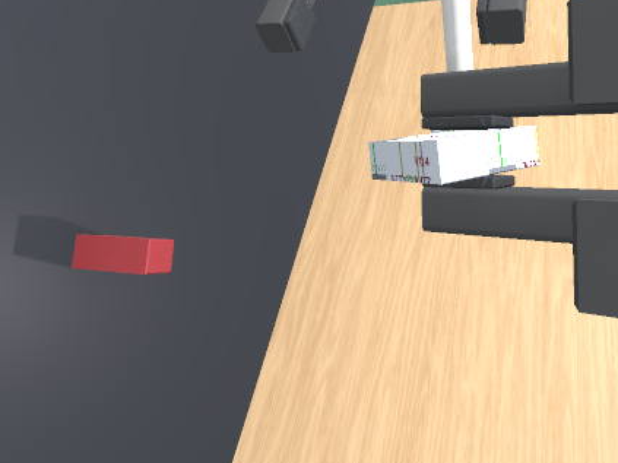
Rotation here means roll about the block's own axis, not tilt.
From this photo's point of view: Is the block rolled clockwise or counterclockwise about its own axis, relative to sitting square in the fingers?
counterclockwise

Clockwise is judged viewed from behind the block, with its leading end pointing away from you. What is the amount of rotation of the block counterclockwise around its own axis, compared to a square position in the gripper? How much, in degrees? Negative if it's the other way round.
7
